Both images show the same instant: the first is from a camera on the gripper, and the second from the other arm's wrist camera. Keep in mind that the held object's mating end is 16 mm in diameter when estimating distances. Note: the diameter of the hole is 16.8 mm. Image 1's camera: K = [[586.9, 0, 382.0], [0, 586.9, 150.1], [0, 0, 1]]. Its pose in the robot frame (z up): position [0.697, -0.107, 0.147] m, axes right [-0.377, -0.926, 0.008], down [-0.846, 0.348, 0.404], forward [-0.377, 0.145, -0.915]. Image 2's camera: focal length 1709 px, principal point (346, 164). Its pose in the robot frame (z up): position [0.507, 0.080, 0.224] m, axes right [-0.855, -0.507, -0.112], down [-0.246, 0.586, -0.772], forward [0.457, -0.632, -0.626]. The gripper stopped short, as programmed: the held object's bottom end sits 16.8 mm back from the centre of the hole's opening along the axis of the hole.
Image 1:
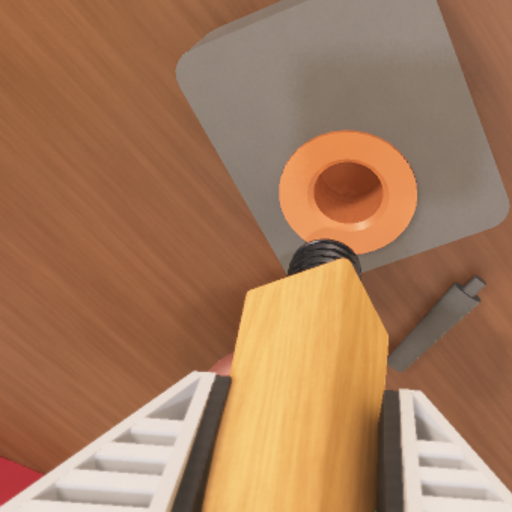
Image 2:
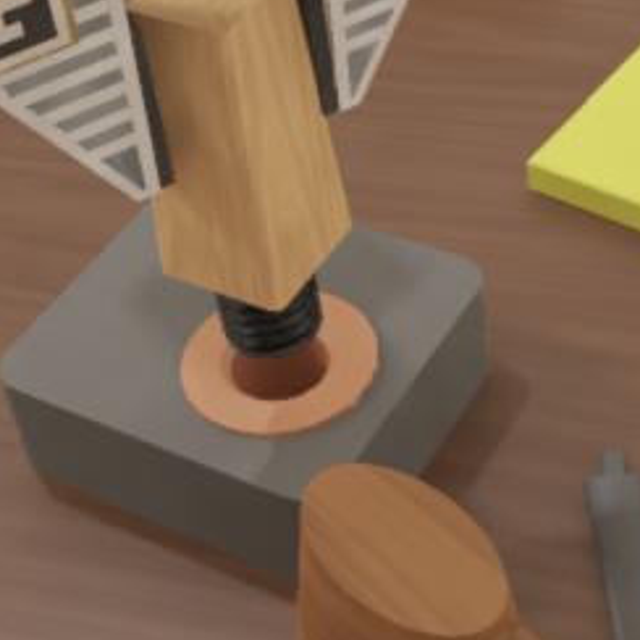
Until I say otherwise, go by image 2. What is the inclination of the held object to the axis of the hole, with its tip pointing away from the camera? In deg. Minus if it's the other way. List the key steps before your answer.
If it were straight, the held object would be seen about 46° from end-on
It's seen about 46° from end-on
Its rear end leans 46 - 46 = 0°
So: 0

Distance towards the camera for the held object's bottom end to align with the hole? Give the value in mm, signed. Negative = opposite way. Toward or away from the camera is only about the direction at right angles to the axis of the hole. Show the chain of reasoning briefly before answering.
Image 2: tip at (273, 325), hole at (278, 358)
Image 1: tip at (325, 267), hole at (348, 196)
Let g be the gap along the axis, d the offset away from image 2's camera, and s the offset to the right in image 2
s ≈ 0.1 mm
In image 2 it looks 5.2 mm out along the axis: 0.71 g + 0.7 d = 5.2
In image 1 it looks 15.9 mm out along the axis: 0.48 g - 0.82 d + 0.32 s = 15.9
Solving: g = 16.7 mm, d = -9.6 mm
So: -9.6
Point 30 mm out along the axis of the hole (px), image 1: (341, 270)
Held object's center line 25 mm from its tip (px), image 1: (314, 349)
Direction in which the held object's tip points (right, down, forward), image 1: [-0.01, -0.40, 0.91]
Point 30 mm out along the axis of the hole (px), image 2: (252, 222)
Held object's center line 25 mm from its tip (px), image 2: (249, 203)
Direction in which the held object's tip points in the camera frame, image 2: [0.11, 0.77, 0.63]
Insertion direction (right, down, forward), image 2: [0.11, 0.77, 0.63]
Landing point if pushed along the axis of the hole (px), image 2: (287, 399)
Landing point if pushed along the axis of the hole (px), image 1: (331, 227)
